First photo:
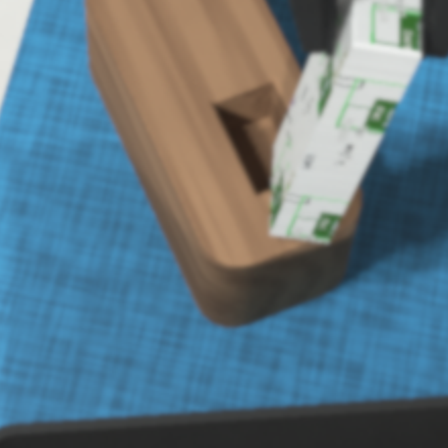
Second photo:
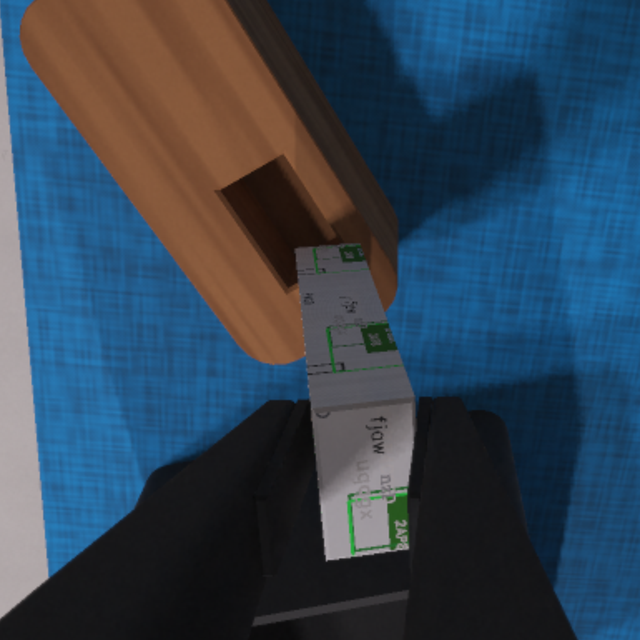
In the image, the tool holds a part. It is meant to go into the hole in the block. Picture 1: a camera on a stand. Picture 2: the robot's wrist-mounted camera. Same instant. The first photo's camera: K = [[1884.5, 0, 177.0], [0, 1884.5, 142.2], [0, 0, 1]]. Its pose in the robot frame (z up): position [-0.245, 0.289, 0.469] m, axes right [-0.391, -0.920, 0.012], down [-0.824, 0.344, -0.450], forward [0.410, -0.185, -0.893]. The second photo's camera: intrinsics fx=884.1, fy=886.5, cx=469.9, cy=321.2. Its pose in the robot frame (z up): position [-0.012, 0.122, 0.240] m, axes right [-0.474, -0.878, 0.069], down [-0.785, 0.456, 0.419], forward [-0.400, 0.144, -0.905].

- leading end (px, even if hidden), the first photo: (300, 195)
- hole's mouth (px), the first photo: (265, 135)
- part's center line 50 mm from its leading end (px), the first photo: (347, 89)
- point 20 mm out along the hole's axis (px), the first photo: (270, 98)
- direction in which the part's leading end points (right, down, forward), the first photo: [-0.16, 0.50, 0.85]
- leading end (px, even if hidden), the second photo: (331, 297)
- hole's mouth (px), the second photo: (285, 224)
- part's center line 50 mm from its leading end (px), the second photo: (349, 382)
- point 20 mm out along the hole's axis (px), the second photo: (273, 255)
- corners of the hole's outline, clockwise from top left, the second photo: (219, 191), (282, 154), (348, 256), (287, 289)
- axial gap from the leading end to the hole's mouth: 3 mm
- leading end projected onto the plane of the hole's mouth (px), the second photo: (332, 292)
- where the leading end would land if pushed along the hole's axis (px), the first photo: (299, 199)
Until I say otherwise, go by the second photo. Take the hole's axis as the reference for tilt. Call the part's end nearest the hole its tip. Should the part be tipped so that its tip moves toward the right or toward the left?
Its tip should move toward the right.
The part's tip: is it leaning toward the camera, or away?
away
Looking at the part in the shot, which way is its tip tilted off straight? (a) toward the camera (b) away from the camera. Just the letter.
b
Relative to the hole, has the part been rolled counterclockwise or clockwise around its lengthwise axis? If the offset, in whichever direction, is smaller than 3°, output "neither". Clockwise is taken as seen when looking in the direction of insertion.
clockwise
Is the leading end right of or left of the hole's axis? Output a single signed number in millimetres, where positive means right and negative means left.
15
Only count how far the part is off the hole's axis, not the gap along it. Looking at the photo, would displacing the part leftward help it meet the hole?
Yes
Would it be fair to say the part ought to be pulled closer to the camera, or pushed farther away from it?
pulled
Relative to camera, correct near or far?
Near
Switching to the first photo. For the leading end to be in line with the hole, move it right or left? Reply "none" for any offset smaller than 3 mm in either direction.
left
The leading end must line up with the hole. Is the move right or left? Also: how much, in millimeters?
left, 11 mm
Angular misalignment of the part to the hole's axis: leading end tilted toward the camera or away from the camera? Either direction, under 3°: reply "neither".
toward
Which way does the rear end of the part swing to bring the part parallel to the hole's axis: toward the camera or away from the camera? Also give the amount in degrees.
toward, 4.8°
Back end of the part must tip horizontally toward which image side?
Left
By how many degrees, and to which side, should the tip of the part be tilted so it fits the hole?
7.8° to the right
